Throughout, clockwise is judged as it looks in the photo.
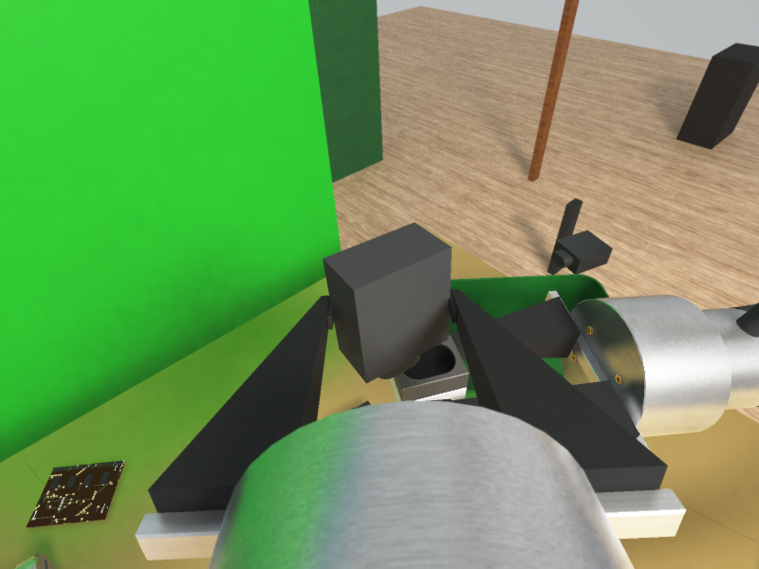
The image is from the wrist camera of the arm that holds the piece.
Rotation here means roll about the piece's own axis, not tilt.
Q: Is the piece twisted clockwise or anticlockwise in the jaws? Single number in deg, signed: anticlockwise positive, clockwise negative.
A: 31
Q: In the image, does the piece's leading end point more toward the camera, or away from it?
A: away
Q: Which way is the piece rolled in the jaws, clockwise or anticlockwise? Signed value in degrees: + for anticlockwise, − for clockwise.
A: 31
